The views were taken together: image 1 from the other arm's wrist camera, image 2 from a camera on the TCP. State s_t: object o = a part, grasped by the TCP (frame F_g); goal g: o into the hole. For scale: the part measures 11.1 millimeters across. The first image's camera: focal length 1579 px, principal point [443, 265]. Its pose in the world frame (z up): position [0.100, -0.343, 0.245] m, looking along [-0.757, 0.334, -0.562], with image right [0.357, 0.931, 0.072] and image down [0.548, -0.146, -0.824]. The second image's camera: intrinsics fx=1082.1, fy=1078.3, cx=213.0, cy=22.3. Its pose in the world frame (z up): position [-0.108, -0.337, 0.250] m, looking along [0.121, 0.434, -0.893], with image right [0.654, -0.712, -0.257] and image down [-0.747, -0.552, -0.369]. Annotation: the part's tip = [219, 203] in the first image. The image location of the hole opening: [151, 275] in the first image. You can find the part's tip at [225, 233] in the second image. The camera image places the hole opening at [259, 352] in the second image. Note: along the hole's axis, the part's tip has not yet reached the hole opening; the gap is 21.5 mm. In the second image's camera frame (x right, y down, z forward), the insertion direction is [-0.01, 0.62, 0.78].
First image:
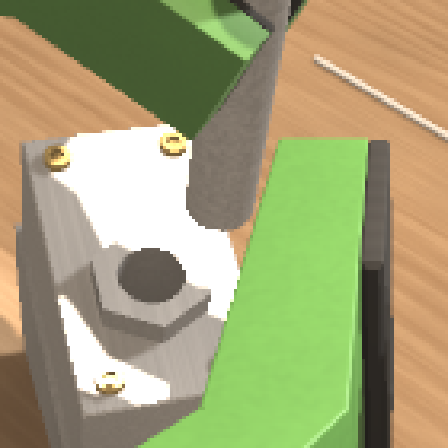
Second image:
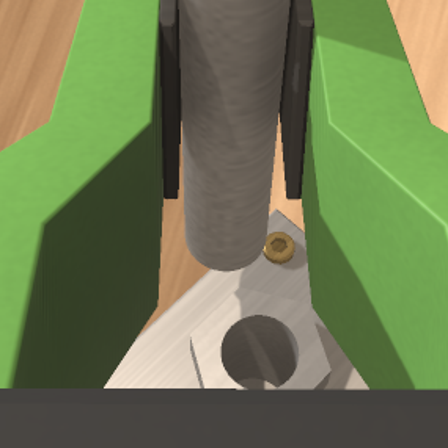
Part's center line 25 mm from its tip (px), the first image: [234, 104]
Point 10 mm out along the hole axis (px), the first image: [154, 241]
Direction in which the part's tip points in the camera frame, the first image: [-0.20, 0.56, 0.81]
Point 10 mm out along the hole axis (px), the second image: [262, 324]
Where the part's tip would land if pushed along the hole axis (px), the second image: [223, 300]
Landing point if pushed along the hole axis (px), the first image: [208, 276]

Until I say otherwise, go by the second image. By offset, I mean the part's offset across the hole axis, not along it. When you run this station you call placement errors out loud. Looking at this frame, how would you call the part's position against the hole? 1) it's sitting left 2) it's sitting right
1

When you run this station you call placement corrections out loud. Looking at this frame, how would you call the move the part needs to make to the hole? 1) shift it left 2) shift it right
2

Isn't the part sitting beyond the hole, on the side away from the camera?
Yes

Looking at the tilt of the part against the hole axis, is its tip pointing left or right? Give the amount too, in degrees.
0°

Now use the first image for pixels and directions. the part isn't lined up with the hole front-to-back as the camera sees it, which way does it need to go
forward, toward the camera

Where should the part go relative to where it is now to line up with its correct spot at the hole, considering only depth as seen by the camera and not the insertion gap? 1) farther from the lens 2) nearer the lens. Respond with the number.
2
